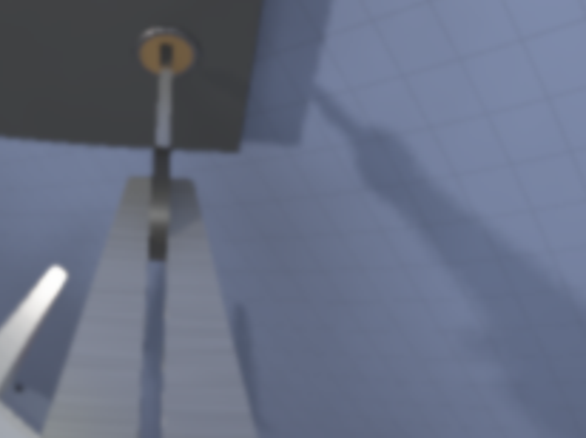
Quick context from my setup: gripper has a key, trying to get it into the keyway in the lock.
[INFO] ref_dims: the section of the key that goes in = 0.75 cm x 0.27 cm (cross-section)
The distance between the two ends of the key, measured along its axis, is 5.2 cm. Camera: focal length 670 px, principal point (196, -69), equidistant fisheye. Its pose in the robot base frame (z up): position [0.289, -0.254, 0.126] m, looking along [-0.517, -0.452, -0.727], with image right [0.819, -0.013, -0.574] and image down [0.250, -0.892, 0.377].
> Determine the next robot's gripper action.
It's lined up and straight, so guide it straight in.
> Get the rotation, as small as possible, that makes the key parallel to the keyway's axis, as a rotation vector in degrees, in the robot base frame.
[0, 0, 0]
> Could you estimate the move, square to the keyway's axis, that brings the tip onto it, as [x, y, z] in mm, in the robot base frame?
[-0.1, -0.1, 0.1]
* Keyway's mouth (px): (166, 55)
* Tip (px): (165, 72)
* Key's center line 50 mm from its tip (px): (158, 238)
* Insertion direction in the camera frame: [0.00, -0.50, 0.87]
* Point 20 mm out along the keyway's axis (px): (163, 109)
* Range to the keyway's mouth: 17.5 cm
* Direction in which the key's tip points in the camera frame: [0.00, -0.50, 0.87]
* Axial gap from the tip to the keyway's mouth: 7 mm
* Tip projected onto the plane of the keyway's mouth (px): (166, 55)
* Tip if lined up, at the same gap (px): (165, 73)
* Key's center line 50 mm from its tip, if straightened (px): (158, 238)
